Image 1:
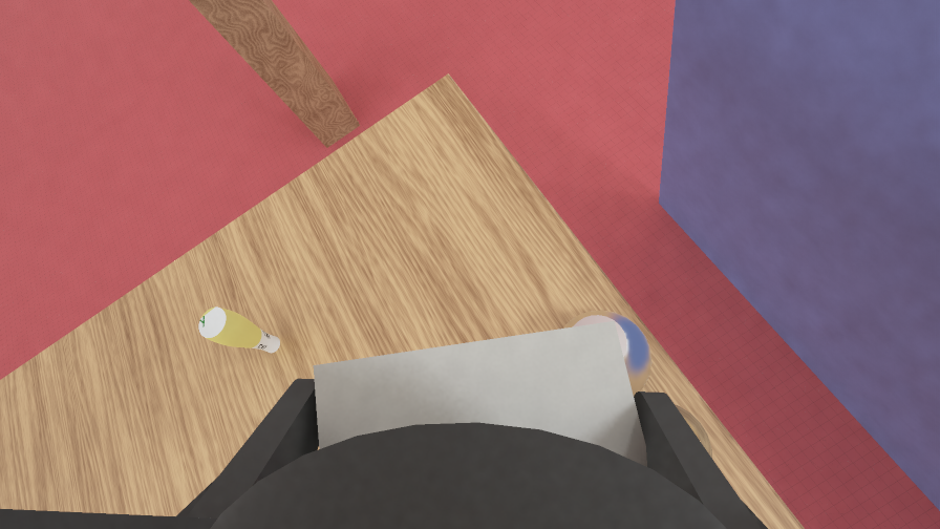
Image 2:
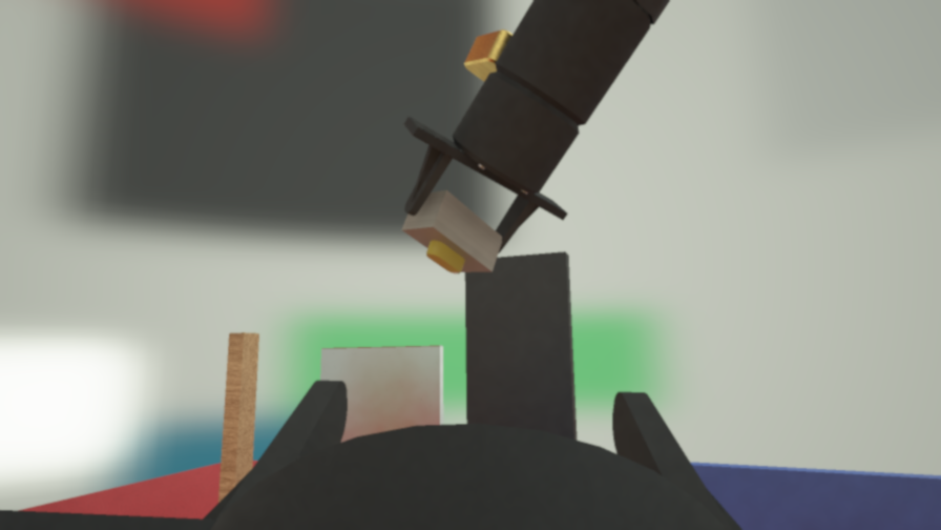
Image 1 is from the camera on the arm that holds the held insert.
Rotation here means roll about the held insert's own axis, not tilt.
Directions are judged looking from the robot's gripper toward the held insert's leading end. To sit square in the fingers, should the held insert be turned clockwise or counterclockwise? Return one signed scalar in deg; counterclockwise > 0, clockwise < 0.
-11.7
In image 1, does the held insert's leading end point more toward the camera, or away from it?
Away
